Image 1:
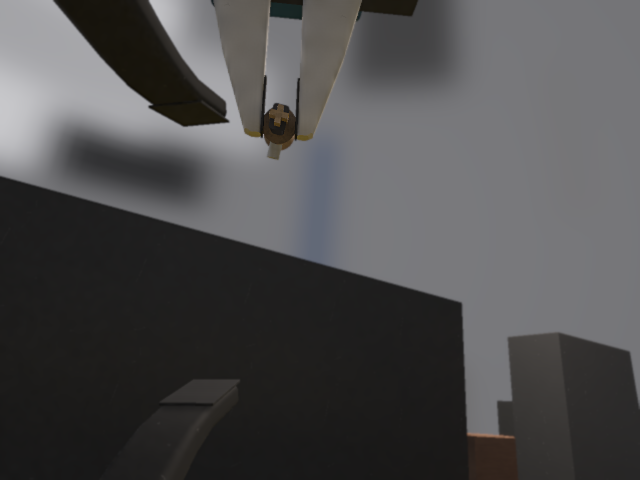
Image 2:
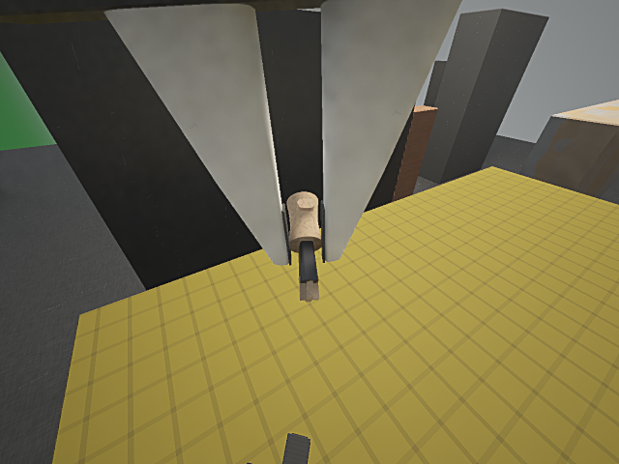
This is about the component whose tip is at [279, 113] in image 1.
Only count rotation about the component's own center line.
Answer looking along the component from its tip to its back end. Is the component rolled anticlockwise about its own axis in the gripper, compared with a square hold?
No

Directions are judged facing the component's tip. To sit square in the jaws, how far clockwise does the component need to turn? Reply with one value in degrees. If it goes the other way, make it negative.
-10
